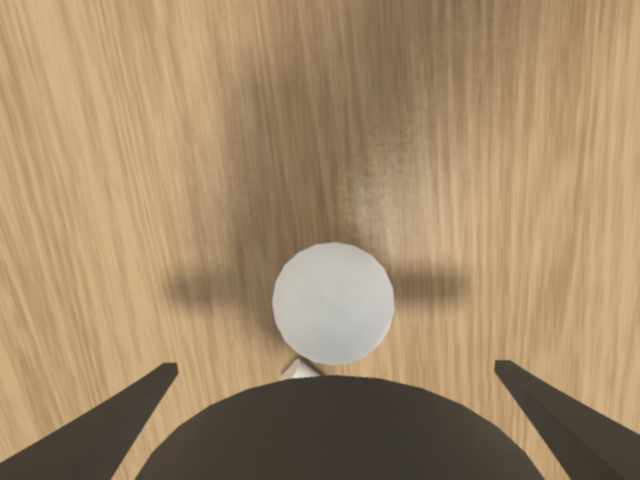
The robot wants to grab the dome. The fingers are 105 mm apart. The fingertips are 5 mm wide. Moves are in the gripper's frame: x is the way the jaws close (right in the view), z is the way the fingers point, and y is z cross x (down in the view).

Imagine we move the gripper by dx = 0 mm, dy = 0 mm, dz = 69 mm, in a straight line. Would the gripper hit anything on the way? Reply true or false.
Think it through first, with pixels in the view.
Path of the gripper's tip: [333, 366] to [331, 290]
Height above the table: 56 mm to -14 mm
After 56 mm, a finger hits the table at [437, 294].
Answer: true

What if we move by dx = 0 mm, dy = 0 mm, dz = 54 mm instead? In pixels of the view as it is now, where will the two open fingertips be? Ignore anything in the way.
[228, 302] and [438, 299]

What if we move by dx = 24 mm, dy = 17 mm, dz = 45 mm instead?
[274, 342] and [496, 340]

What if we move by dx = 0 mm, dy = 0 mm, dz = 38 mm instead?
[216, 317] and [450, 314]

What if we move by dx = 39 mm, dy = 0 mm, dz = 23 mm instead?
[299, 332] and [565, 329]

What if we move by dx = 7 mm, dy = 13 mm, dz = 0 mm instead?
[203, 400] and [513, 399]

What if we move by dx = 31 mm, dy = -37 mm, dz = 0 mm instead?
[262, 261] and [612, 254]
